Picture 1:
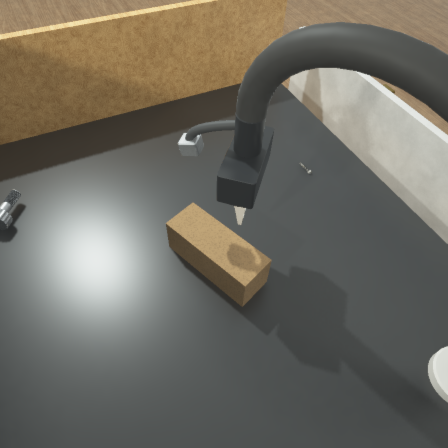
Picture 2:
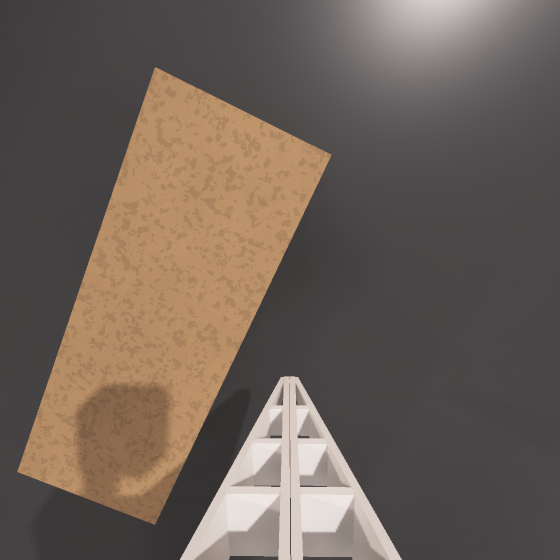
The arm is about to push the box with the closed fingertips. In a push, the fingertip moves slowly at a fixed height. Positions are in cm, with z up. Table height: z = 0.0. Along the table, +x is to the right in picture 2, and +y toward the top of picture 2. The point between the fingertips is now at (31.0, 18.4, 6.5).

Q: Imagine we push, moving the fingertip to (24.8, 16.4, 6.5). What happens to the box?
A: It slides, and turns clockwise by about 15° (seen from above).
